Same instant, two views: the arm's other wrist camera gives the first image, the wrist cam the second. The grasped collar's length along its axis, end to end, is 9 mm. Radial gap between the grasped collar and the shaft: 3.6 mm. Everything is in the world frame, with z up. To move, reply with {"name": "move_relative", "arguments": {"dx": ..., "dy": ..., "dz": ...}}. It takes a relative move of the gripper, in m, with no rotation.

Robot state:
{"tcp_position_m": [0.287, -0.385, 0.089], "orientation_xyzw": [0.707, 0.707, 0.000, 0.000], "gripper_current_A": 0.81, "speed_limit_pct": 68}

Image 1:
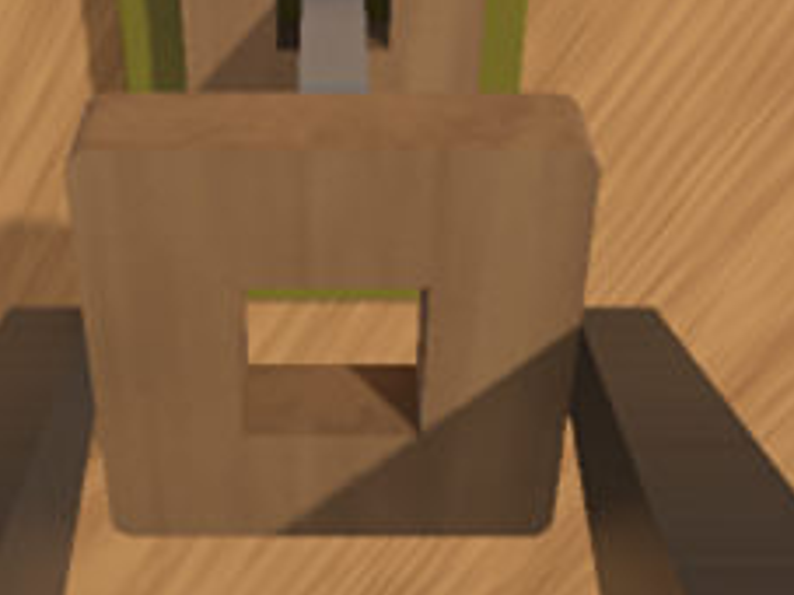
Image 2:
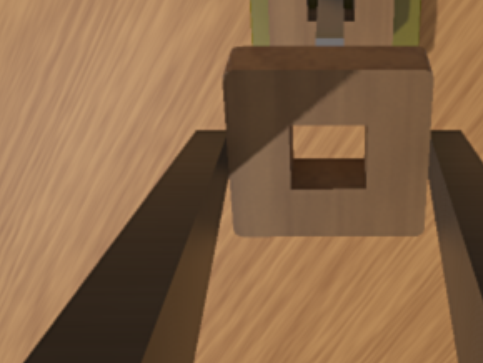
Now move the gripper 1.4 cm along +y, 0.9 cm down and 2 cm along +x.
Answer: {"name": "move_relative", "arguments": {"dx": 0.020, "dy": 0.014, "dz": -0.009}}

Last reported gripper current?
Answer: 0.81 A

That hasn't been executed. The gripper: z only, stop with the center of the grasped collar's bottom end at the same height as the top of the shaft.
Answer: {"name": "move_relative", "arguments": {"dx": 0.000, "dy": 0.000, "dz": -0.032}}
